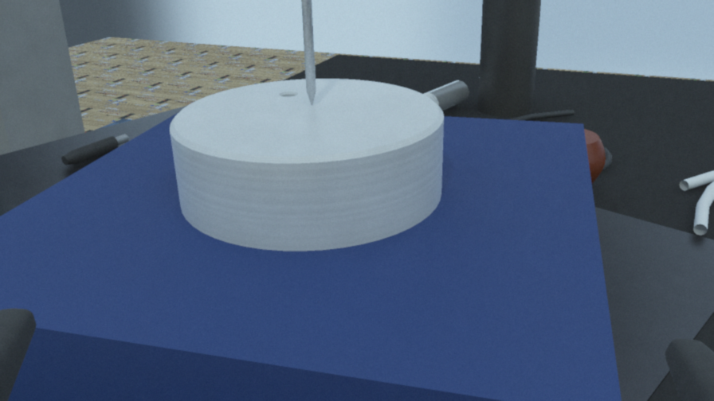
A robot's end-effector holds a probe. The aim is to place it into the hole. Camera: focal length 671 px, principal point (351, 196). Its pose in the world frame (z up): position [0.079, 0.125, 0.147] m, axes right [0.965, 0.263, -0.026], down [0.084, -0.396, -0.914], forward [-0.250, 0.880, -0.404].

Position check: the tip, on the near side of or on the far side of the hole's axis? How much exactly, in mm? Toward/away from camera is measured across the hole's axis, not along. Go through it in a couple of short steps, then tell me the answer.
Tip at (312, 105), hole at (288, 94)
Gap along the axis ≈ 0.2 mm
Pushed straight in, it lands at (312, 105)
Its miss has a component of 12.5 px to the near side
Scale that way ≈ 0.74 px/mm
Offset = 12.5 / 0.74 = 16.9 mm
Final answer: 16.9 mm to the near side

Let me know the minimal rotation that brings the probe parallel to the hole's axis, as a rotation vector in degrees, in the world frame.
[0, 0, 0]

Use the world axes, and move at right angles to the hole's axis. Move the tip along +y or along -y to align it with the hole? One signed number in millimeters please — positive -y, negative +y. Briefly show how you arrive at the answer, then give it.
Move right ≈ -8.3 mm, along [0.94, 0.34, 0.00]
Move to the far side ≈ 16.8 mm, along [-0.34, 0.94, 0.00]
y: -8.3 × 0.34 + 16.8 × 0.94 = 13.0 mm
Final answer: -13.0

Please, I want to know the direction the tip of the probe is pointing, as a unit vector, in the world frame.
[0.00, 0.00, -1.00]

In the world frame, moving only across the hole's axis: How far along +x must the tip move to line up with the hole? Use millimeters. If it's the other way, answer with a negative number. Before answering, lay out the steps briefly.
Move right ≈ -8.3 mm, along [0.94, 0.34, 0.00]
Move to the far side ≈ 16.8 mm, along [-0.34, 0.94, 0.00]
x: -8.3 × 0.94 + 16.8 × -0.34 = -13.5 mm
Final answer: -13.5
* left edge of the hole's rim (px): (280, 94)
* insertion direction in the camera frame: [0.03, 0.91, 0.40]
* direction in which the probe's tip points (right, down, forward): [0.03, 0.91, 0.41]
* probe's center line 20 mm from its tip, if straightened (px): (309, 48)
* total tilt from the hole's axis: 0°
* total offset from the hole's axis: 18.8 mm
